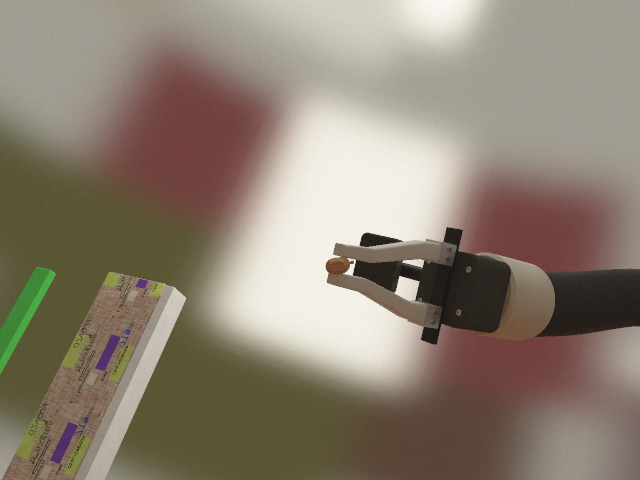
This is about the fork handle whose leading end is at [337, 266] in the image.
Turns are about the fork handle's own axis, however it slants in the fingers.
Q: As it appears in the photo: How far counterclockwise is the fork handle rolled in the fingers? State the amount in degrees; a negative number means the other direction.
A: 18

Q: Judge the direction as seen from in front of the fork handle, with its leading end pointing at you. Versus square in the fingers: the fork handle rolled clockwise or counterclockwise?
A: Counterclockwise

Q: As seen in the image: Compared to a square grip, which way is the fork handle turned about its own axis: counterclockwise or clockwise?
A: Counterclockwise

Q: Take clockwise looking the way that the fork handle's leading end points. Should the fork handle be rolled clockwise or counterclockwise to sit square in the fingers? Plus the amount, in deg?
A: Counterclockwise, 18°
